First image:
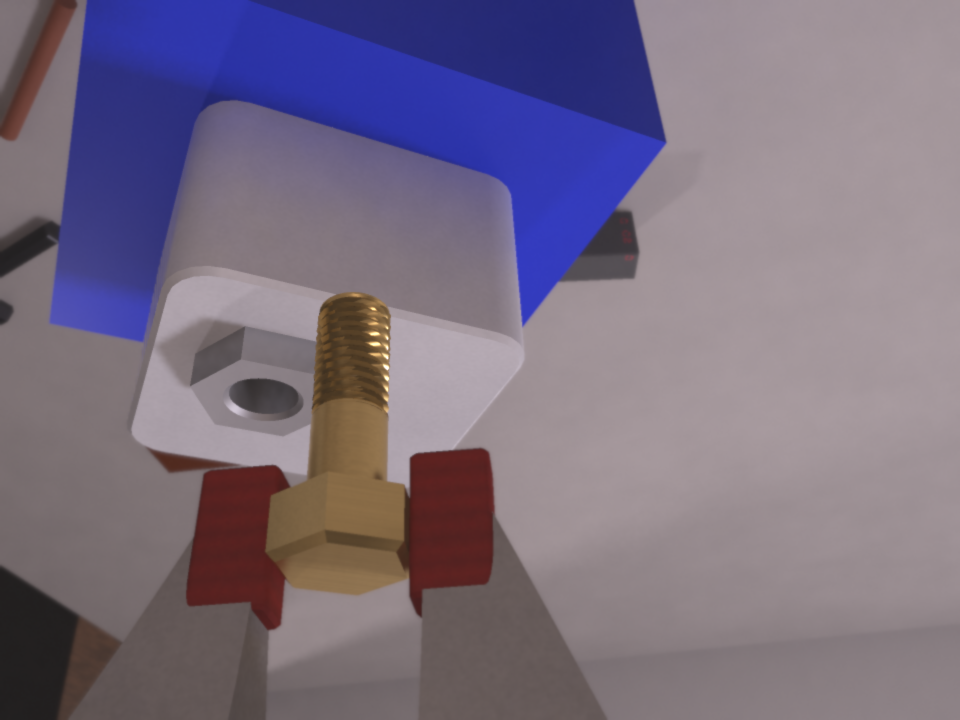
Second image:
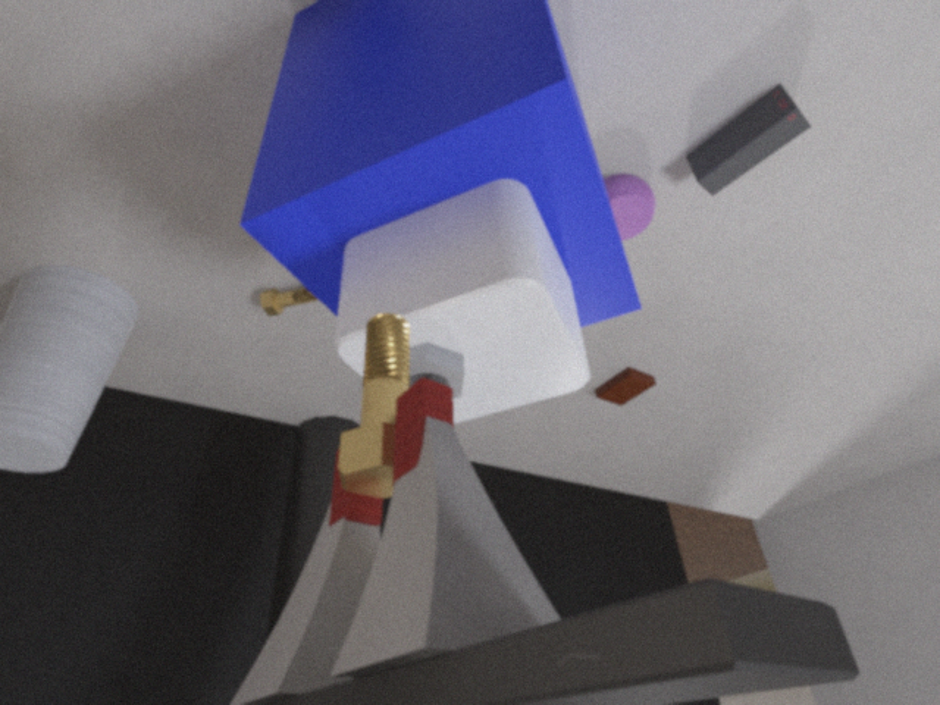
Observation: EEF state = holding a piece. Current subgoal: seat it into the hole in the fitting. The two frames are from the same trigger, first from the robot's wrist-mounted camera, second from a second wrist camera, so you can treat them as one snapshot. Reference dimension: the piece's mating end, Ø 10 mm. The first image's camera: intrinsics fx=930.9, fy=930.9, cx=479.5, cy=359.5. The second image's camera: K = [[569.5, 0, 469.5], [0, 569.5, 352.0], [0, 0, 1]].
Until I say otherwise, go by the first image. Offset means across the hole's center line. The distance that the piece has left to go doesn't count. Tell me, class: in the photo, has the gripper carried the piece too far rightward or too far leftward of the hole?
It has carried it too far rightward.
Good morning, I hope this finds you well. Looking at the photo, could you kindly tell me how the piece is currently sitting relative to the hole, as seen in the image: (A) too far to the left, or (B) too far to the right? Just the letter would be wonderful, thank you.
B
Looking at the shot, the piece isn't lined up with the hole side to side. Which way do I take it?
Left
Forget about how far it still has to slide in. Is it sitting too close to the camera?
Yes
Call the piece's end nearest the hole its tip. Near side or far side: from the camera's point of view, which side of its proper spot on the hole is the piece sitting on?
Near side
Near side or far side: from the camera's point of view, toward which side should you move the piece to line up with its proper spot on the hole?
Far side
